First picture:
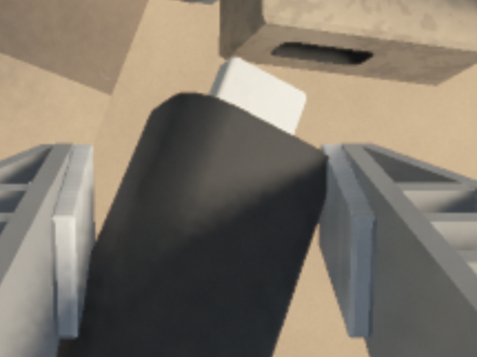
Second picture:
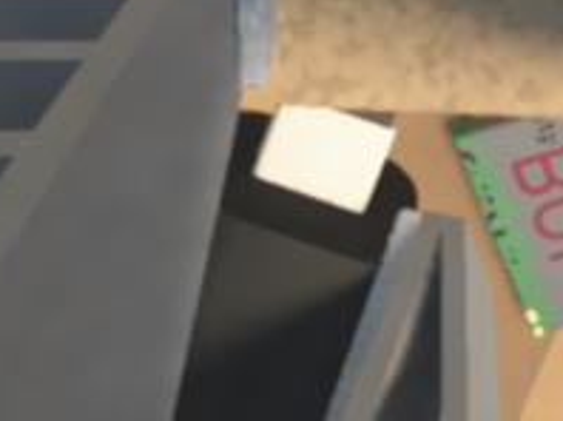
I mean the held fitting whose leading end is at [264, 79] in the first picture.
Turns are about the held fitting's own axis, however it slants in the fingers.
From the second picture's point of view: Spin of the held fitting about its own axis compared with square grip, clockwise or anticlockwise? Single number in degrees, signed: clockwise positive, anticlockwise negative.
-22
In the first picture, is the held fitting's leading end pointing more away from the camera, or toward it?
away
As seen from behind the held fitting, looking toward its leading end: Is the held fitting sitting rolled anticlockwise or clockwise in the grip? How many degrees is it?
22° clockwise
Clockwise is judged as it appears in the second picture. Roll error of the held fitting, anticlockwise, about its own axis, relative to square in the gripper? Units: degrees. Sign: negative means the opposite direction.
22
